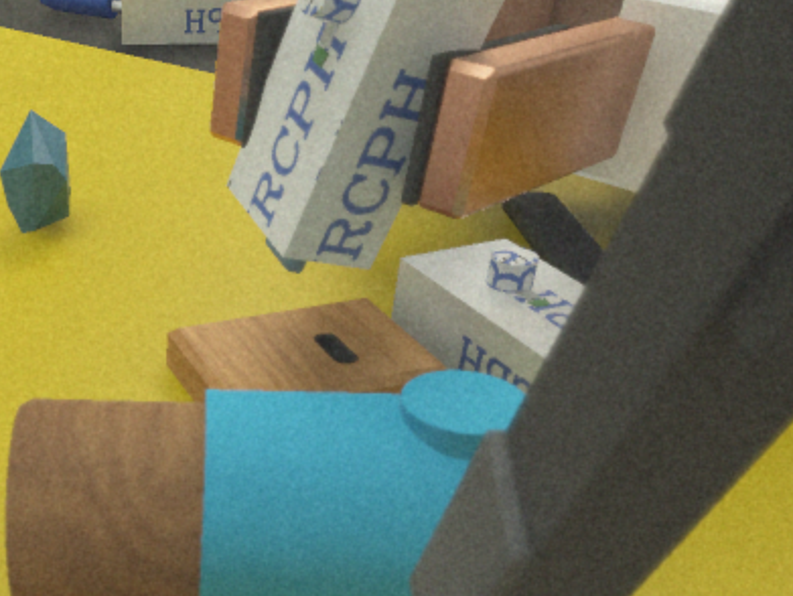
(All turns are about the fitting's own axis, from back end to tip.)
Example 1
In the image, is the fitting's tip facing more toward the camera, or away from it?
Away
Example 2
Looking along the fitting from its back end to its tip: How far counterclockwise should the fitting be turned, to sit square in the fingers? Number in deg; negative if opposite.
24
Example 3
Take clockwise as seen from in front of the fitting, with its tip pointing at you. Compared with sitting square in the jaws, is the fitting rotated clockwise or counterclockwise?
Counterclockwise
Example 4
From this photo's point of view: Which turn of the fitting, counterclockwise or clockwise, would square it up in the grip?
Counterclockwise
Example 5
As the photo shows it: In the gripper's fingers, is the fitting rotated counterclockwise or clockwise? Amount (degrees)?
Clockwise, 24°
